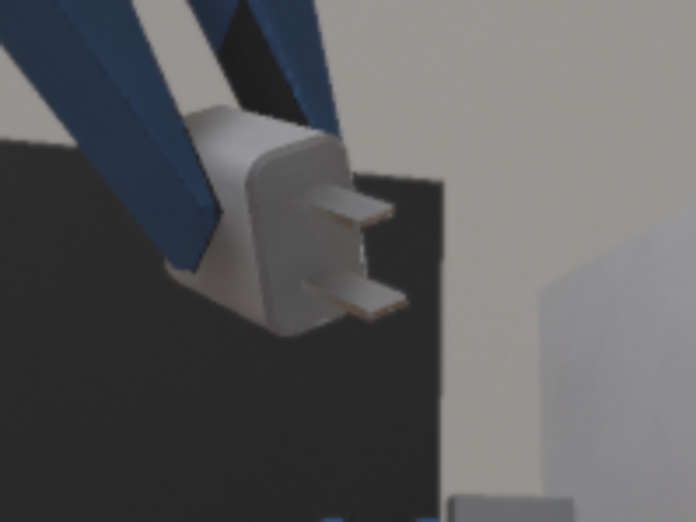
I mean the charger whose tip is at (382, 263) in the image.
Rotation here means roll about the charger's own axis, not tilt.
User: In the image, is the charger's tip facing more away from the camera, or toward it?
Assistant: toward

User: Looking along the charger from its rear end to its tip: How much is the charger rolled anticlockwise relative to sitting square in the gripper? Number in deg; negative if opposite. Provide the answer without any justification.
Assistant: -6

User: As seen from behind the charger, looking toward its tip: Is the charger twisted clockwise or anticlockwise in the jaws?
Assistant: clockwise

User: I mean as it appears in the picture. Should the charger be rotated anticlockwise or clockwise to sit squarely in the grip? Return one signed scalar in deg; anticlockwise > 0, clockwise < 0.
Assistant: -6
